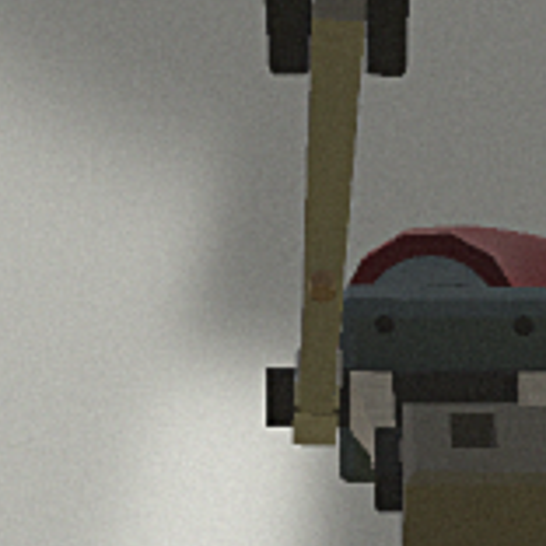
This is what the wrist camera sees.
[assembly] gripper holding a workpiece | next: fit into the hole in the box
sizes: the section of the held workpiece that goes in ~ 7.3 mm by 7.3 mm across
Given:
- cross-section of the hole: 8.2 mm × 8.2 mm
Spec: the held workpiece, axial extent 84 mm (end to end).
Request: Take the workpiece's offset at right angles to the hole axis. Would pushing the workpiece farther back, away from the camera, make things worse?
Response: No
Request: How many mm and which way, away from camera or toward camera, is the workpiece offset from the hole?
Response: 6.2 mm toward the camera.
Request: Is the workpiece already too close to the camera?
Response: Yes
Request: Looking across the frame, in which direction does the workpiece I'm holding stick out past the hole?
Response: To the left.
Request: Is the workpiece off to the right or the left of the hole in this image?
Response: The left
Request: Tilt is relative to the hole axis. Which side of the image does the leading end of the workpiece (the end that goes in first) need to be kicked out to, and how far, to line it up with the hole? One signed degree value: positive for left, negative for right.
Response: -4°
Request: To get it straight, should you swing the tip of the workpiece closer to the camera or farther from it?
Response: closer
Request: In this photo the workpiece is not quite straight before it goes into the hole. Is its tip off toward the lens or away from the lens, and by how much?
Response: Away from the lens, 4°
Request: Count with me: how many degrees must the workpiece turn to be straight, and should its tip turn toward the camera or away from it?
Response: 4 degrees, toward the camera.
